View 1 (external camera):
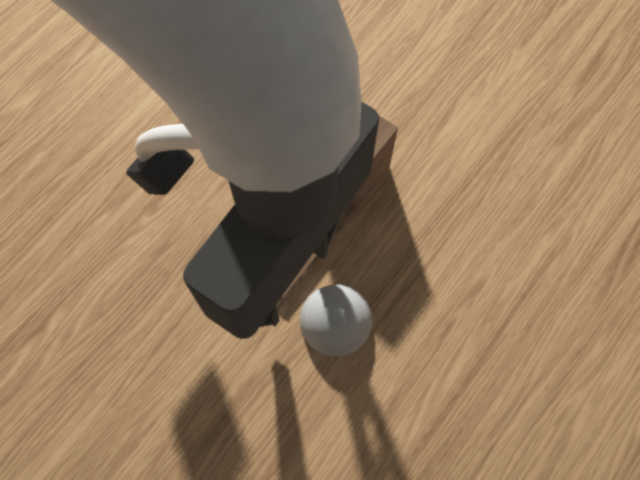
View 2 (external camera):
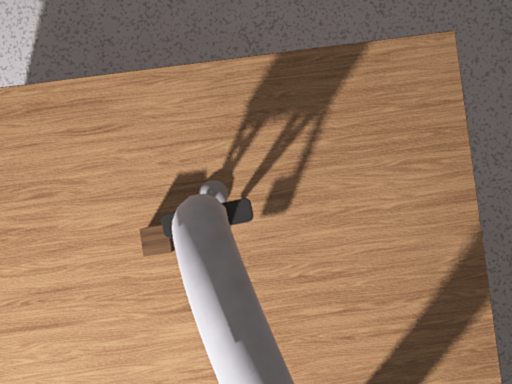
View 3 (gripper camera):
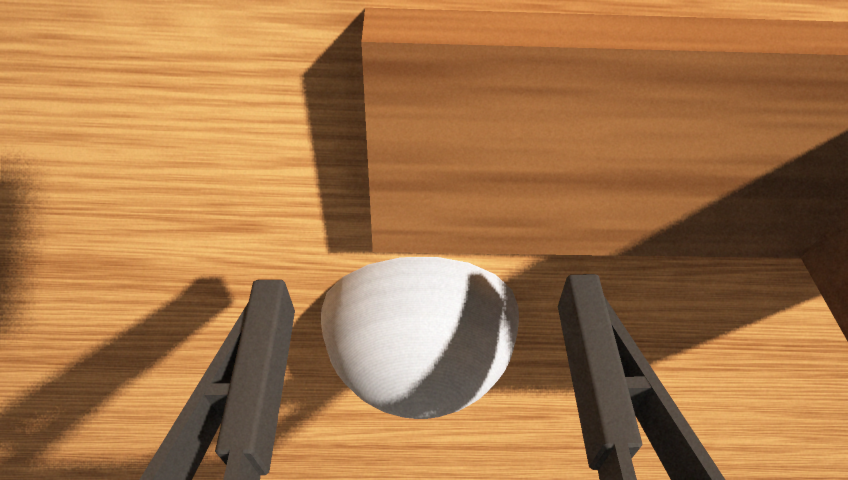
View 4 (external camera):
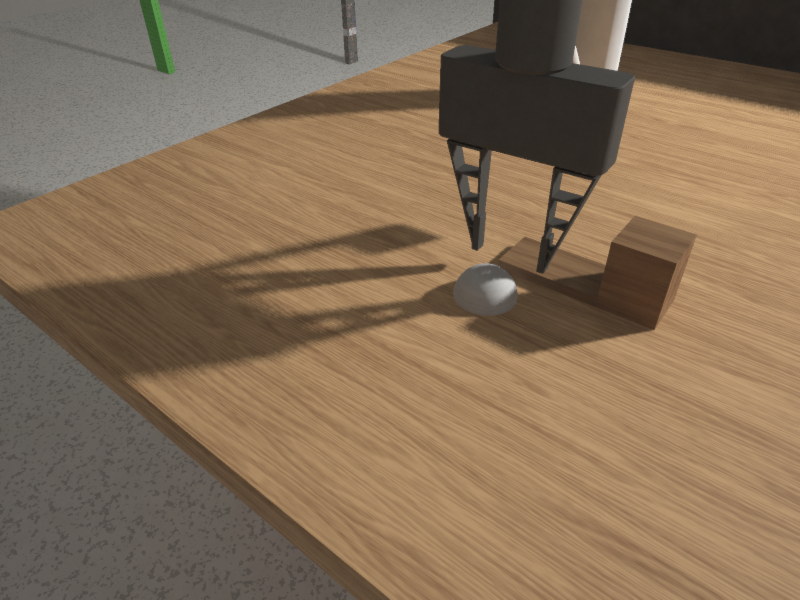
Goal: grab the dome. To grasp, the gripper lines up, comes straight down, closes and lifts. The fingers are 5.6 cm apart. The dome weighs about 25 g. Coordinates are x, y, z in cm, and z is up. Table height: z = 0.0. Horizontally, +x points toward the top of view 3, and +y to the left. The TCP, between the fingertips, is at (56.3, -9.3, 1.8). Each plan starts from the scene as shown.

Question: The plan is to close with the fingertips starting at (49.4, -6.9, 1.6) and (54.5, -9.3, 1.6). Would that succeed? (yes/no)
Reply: no

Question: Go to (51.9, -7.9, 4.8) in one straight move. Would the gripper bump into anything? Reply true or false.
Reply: false

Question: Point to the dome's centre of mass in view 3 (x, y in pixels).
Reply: (420, 349)

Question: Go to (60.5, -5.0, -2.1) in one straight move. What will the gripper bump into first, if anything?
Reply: The stepped wooden block

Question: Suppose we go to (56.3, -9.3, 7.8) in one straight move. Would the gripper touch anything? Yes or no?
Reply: No

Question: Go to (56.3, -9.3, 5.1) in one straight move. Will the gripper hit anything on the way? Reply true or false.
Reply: false
